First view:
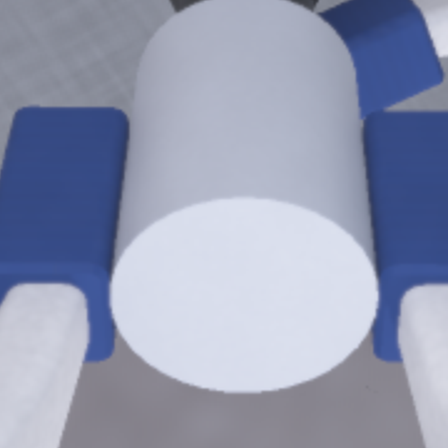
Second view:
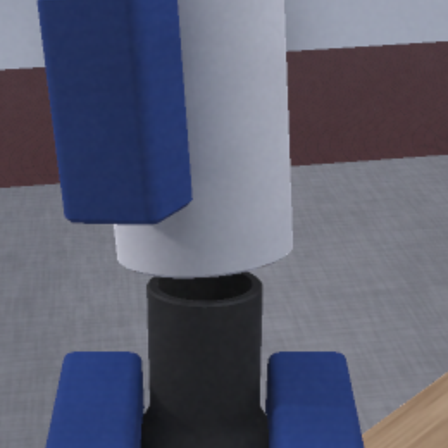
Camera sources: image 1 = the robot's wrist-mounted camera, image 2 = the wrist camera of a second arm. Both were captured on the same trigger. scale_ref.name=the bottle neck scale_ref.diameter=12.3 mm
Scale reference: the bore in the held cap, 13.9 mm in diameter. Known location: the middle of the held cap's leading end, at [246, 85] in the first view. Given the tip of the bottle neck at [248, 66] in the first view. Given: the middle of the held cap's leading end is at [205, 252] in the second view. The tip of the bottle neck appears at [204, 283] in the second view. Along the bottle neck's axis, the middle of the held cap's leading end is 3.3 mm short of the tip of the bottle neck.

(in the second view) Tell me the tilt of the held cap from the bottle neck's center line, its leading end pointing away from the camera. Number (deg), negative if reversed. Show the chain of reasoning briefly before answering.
If it were straight, the held cap would be seen about 72° from end-on
It's seen about 75° from end-on
Its rear end leans 75 - 72 = 3° farther from the camera, so its leading end points closer to the camera
So: -3
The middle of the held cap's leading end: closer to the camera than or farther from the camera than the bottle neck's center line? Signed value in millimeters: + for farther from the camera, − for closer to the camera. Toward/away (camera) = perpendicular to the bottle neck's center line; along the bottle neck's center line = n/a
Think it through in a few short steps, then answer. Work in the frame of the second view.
The second view: leading end at [205, 252], bottle neck at [204, 283]
The first view: leading end at [246, 85], bottle neck at [248, 66]
Let g be the gap along the axis, d the offset away from the second view's camera, and s the offset to the right in the second view
s ≈ 0.0 mm
In the second view it looks 3.2 mm out along the axis: 0.94 g + 0.35 d = 3.2
In the first view it looks -0.2 mm across the axis (right is positive): -0.95 d - 0.32 s = -0.2
Solving: g = 3.3 mm, d = 0.2 mm
So: 0.2
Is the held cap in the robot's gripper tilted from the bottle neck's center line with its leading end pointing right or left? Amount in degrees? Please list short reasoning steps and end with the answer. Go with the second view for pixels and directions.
Leading end at [205, 252]
20 mm back along its center line: [190, 50]
If it were straight, that would be at [205, 50]
The difference has a component of 14.7 px left
At about 10.51 px/mm, that's 14.7 / 10.51 = 1.4 mm
Its rear end leans asin(1.4 / 20) = 4° that way, so its leading end points right
So: right, 4°
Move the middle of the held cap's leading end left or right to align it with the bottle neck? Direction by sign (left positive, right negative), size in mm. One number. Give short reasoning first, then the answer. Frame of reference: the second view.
Leading end at [205, 252], bottle neck at [204, 283]
Gap along the axis ≈ 3.3 mm
Pushed straight on, it lands at [205, 282]
Its miss has a component of 0.3 px right
Scale that way ≈ 9.51 px/mm
Offset = 0.3 / 9.51 = 0.0 mm
So: 0.0
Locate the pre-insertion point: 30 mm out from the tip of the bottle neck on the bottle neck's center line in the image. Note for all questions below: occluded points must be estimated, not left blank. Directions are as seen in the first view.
[257, 286]
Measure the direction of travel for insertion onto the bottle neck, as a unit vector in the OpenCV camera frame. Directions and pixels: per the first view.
[-0.07, -0.53, 0.85]
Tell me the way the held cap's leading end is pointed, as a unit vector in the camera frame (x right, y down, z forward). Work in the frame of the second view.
[0.07, 0.93, 0.37]
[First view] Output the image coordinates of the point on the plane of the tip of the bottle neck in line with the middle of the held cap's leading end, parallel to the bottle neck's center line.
[246, 66]
